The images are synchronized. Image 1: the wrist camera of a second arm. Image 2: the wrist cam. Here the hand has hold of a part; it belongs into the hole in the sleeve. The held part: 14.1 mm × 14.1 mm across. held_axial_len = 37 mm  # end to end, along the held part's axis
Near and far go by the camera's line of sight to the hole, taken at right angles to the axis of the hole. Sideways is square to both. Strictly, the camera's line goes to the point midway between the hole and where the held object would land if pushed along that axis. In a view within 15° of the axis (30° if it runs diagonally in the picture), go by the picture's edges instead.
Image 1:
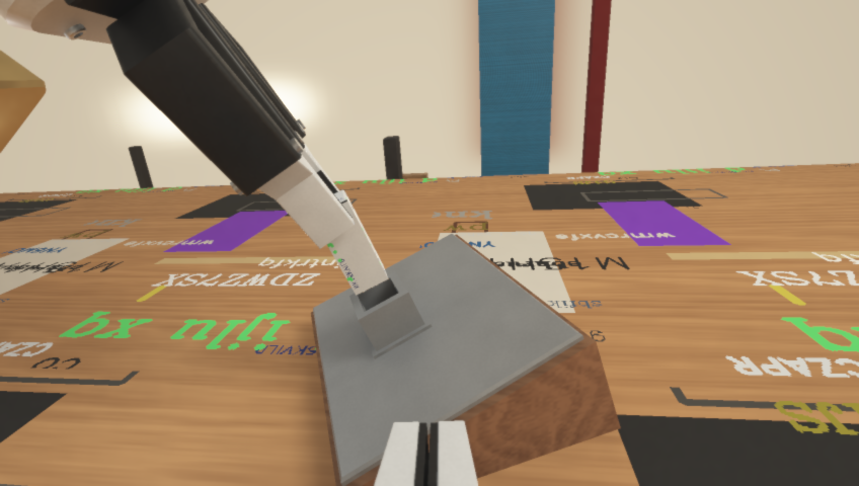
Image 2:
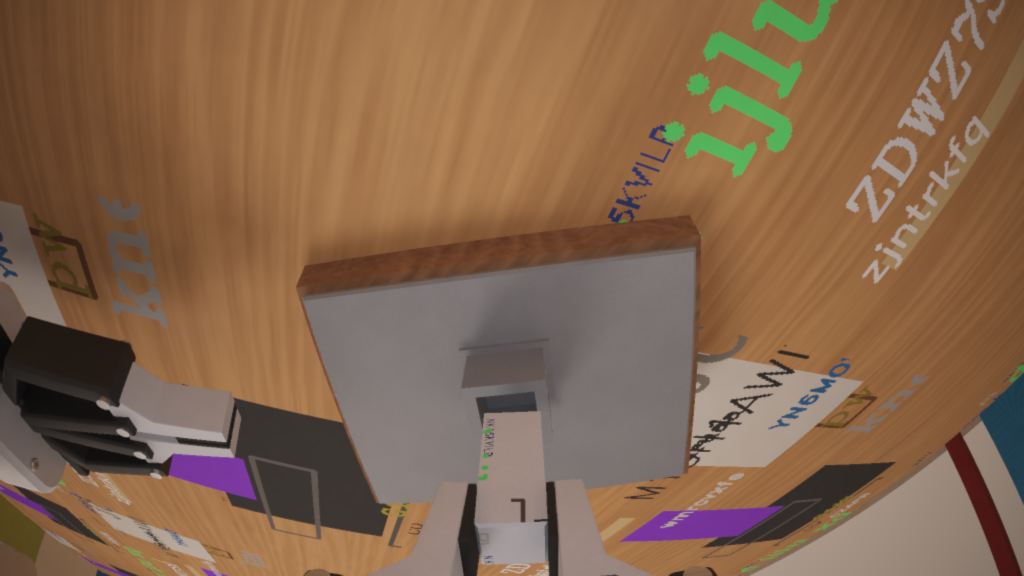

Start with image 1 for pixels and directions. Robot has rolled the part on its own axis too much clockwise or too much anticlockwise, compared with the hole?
clockwise
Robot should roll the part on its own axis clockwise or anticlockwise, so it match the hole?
anticlockwise
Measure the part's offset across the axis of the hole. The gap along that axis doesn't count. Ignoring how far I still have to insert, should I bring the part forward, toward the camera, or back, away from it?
I should bring it forward.
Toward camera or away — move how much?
1 mm toward the camera.
